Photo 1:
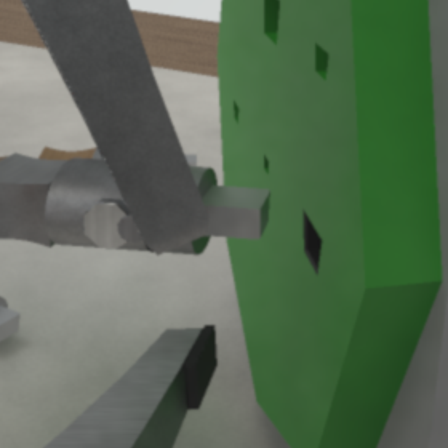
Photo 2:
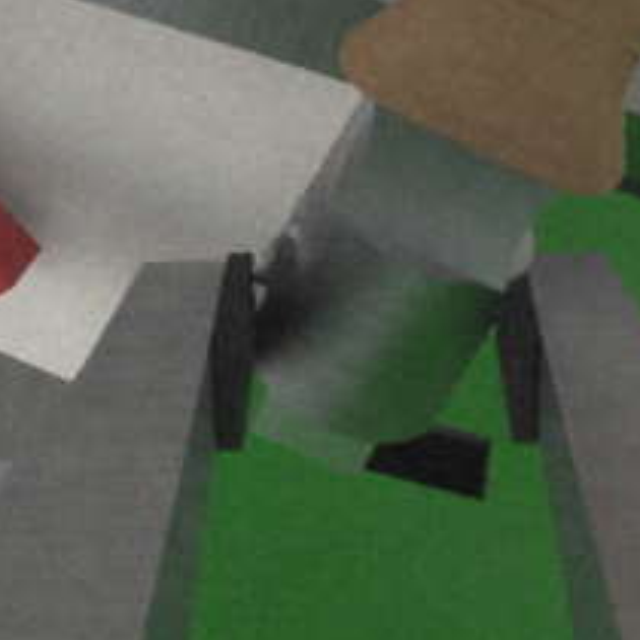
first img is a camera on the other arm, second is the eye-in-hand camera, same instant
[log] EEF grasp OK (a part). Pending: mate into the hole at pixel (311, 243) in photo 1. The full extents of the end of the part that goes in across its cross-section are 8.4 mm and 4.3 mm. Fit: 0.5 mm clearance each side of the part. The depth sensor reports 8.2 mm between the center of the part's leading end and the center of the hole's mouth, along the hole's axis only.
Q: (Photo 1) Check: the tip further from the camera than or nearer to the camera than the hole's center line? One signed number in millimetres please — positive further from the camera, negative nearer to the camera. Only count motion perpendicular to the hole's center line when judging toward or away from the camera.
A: -9.3

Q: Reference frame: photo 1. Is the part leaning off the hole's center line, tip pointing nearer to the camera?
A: yes

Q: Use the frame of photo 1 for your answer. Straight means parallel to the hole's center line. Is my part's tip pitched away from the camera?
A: No.

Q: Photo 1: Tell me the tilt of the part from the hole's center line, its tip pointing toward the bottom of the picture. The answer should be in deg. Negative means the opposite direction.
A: 8

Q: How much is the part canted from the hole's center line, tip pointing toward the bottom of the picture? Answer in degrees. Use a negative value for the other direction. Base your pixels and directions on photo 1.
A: 8

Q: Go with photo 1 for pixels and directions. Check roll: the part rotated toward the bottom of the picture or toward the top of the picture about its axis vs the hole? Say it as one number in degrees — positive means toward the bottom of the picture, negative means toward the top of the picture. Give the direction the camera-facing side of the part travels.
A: -5

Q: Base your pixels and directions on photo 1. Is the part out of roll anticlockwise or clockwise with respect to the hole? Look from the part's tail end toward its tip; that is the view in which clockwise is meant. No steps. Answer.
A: anticlockwise

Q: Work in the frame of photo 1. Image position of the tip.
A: (264, 214)

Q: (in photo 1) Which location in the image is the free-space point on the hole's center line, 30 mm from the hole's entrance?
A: (86, 261)

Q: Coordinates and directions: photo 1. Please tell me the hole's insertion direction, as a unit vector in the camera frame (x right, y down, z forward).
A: [0.94, -0.05, 0.34]

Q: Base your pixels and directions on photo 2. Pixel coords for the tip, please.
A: (310, 433)

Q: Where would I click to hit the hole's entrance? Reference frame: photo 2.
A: (430, 454)

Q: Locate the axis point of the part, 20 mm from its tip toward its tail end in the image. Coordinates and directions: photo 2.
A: (403, 258)

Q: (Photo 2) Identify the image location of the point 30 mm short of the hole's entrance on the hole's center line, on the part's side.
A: (431, 150)

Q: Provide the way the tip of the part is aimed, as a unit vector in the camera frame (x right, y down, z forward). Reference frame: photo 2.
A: [-0.34, 0.74, 0.58]

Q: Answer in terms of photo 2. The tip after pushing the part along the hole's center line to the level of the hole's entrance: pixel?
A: (314, 510)

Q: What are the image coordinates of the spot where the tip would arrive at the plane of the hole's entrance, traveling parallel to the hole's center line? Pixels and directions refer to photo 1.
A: (326, 211)
